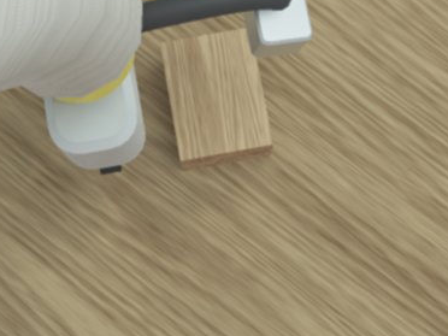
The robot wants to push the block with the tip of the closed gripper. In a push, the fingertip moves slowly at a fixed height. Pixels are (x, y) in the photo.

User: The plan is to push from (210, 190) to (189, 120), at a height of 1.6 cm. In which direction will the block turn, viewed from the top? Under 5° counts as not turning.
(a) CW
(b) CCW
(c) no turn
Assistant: a
